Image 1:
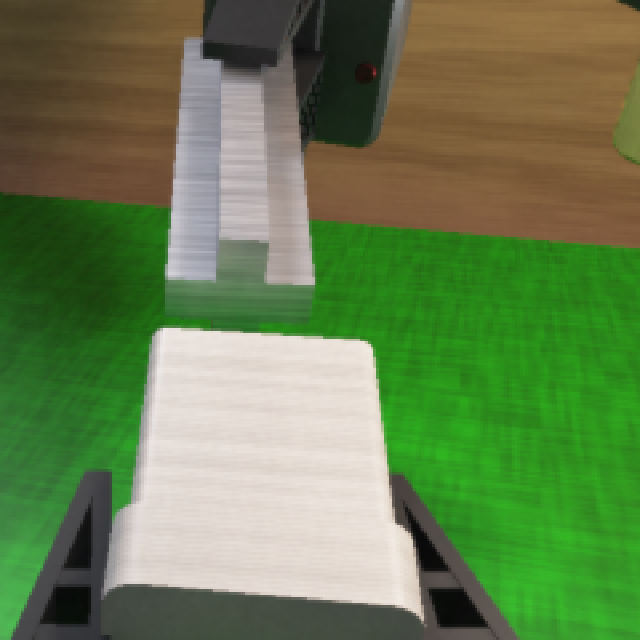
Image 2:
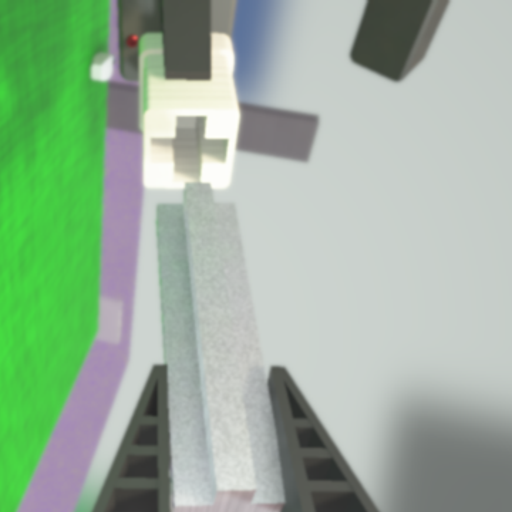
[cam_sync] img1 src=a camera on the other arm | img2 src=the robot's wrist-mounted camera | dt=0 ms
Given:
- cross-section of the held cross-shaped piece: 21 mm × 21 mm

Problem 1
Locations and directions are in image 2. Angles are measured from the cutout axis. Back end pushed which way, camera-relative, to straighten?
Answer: Toward the camera.

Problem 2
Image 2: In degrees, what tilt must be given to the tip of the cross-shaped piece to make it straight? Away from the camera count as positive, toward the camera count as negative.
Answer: +2°

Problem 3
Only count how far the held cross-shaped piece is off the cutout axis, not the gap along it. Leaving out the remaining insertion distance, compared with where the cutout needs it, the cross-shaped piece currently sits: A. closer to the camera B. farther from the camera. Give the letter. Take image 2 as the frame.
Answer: B

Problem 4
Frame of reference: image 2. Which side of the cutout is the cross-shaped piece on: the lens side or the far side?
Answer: the far side

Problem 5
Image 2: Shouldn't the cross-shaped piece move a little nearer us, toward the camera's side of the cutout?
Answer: Yes
